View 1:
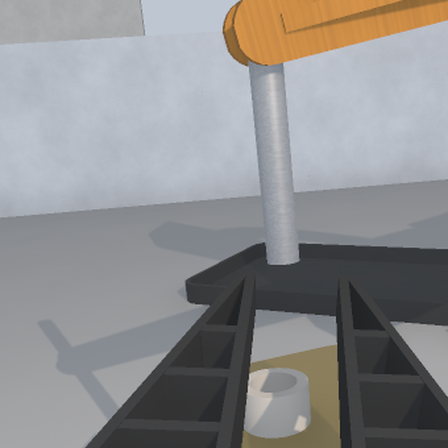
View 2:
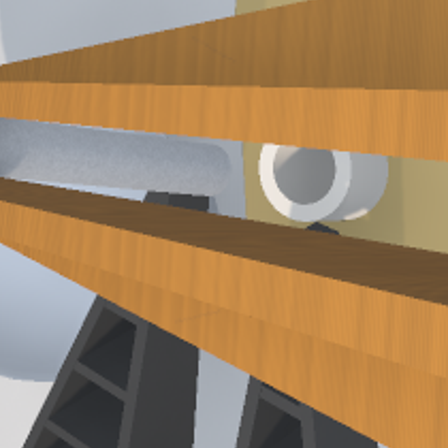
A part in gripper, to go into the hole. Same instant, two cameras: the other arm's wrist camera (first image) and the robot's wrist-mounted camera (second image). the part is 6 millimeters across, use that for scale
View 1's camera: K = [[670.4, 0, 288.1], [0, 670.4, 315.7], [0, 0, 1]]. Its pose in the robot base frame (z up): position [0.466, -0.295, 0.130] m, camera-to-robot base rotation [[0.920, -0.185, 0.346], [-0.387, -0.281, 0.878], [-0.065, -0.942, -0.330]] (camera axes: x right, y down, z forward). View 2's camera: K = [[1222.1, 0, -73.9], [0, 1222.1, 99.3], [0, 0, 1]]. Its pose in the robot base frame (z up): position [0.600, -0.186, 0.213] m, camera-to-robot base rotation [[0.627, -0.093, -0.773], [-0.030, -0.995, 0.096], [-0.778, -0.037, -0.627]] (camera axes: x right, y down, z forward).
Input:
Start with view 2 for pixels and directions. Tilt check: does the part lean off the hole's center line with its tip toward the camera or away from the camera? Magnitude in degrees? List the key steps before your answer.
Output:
Tip at (209, 170)
30 mm back along its center line: (21, 149)
If it were straight, that would be at (20, 169)
The difference has a component of 0.6 px toward the camera
At about 6.87 px/mm, that's 0.6 / 6.87 = 0.1 mm
Its back end leans asin(0.1 / 30) = 0° that way
=> 0 degrees
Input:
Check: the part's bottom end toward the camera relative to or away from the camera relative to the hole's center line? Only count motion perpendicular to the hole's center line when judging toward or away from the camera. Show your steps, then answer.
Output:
View 2: tip at (209, 170), hole at (303, 168)
View 1: tip at (283, 261), hole at (273, 382)
Let g be the gap along the axis, d the offset away from view 2's camera, and s the offset downward in view 2
s ≈ 0.2 mm
In view 2 it looks 10.3 mm out along the axis: 0.56 g + 0.83 d = 10.3
In view 1 it looks 22.2 mm out along the axis: 0.91 g - 0.12 d - 0.4 s = 22.2
Solving: g = 24.0 mm, d = -3.8 mm
=> Toward
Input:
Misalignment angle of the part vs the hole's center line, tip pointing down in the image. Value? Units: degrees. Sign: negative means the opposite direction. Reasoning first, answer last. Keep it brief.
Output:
Tip at (209, 170)
30 mm back along its center line: (21, 149)
If it were straight, that would be at (20, 169)
The difference has a component of 20.3 px up in the image
At about 9.99 px/mm, that's 20.3 / 9.99 = 2.0 mm
Its back end leans asin(2.0 / 30) = 4° that way, so its tip points down in the image
=> 4
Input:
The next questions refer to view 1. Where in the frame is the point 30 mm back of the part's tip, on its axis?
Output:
(268, 93)
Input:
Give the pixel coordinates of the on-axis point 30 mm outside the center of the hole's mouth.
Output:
(261, 232)
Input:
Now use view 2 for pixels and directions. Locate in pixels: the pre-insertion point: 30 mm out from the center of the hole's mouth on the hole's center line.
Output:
(150, 167)
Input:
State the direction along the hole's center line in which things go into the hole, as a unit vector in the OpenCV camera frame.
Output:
[0.78, 0.04, 0.63]
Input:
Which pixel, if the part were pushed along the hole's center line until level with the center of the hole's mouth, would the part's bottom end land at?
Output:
(328, 170)
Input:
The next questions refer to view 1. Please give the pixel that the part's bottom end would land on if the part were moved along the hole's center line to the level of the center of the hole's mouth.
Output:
(291, 378)
